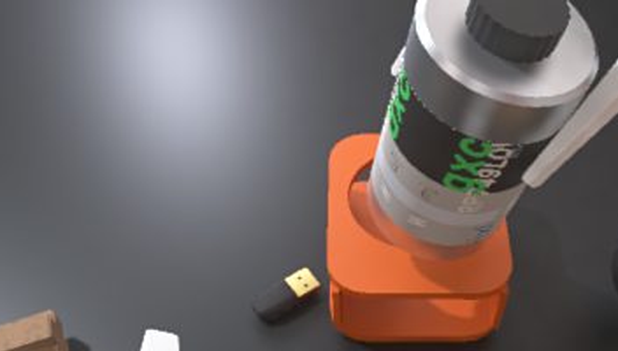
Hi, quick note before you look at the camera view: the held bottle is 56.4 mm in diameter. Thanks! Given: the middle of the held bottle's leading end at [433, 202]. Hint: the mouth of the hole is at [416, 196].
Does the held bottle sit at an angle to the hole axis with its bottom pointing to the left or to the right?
left
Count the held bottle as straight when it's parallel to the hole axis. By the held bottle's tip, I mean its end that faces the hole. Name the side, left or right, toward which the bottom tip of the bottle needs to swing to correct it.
right
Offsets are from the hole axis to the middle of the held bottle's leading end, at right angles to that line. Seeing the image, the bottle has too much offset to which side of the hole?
The right
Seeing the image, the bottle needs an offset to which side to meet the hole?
The left
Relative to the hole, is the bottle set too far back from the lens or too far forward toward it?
Too far forward toward the lens, 15.4 mm.
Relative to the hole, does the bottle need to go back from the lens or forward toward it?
Back from the lens, 15.4 mm.
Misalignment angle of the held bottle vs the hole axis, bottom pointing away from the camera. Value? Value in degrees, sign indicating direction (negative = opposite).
+11
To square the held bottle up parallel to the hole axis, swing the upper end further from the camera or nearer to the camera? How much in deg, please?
11° further
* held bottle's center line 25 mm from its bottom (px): [447, 170]
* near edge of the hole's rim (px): [410, 249]
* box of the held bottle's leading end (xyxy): [371, 149, 494, 258]
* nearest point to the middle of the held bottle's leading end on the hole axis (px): [418, 173]
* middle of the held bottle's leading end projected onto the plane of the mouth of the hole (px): [431, 224]
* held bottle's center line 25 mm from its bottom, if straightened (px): [438, 160]
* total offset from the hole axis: 17.2 mm
